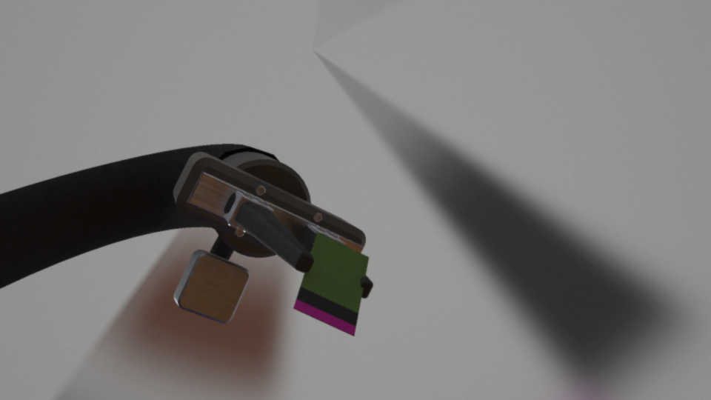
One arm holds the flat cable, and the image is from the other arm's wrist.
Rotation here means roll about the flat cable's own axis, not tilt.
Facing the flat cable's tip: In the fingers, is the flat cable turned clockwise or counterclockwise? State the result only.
Counterclockwise

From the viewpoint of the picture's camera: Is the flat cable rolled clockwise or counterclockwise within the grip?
Counterclockwise

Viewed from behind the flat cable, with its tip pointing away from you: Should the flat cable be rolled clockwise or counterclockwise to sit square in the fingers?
Counterclockwise

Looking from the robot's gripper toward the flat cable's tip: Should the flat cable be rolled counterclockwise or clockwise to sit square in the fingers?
Counterclockwise
